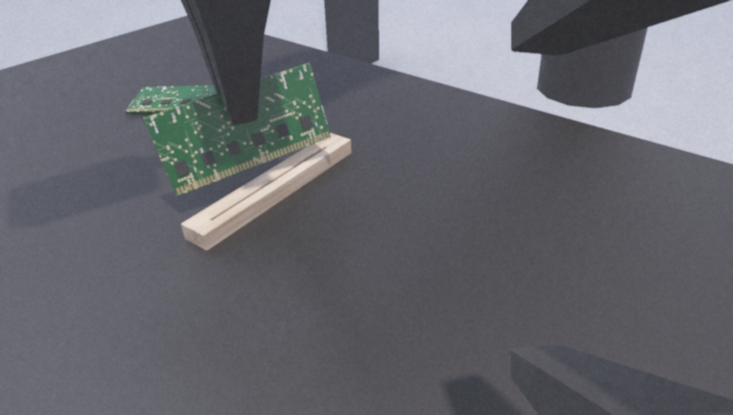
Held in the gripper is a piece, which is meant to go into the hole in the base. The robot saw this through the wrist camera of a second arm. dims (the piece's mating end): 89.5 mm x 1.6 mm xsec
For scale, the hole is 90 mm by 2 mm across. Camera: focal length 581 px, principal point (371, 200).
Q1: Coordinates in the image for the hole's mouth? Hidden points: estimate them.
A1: (273, 179)
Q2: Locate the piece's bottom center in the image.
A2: (256, 165)
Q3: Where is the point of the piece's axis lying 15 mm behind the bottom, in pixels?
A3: (247, 139)
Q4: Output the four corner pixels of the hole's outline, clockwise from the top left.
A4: (211, 216), (323, 146), (325, 147), (214, 218)
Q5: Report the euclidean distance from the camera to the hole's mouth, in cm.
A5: 32.1 cm
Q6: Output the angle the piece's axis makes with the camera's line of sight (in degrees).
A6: 74°
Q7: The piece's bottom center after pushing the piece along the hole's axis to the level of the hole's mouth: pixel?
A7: (258, 177)
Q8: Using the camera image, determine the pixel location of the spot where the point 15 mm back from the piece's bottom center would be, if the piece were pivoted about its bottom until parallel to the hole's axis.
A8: (253, 140)
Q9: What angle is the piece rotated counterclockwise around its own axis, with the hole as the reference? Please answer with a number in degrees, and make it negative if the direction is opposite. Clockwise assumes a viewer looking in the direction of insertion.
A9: -27
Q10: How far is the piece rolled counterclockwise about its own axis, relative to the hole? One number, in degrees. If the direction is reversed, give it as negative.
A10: -27
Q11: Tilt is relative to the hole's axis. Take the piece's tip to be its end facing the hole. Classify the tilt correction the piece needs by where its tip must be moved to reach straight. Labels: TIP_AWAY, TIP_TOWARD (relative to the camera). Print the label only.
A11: TIP_AWAY
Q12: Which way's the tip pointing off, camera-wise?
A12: Toward the camera.
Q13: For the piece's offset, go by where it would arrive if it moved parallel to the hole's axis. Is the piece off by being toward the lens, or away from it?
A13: Away from the lens, 4.4 mm.
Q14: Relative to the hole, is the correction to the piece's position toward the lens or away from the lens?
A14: Toward the lens
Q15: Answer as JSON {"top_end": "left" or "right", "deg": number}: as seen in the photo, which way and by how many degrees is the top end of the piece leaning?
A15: {"top_end": "left", "deg": 10}
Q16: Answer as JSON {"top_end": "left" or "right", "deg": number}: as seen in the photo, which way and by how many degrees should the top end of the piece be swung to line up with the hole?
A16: {"top_end": "right", "deg": 10}
